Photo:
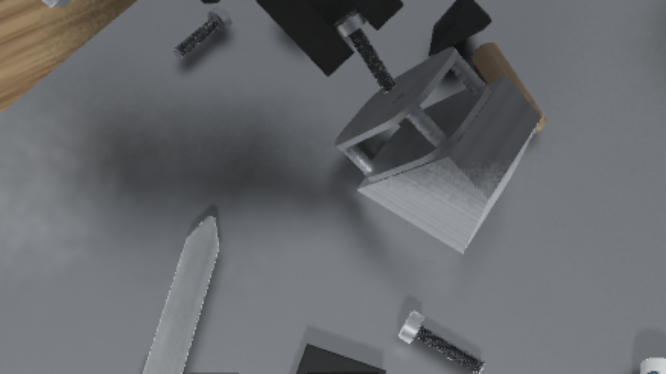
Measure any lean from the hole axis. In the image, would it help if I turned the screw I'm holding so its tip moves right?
Yes
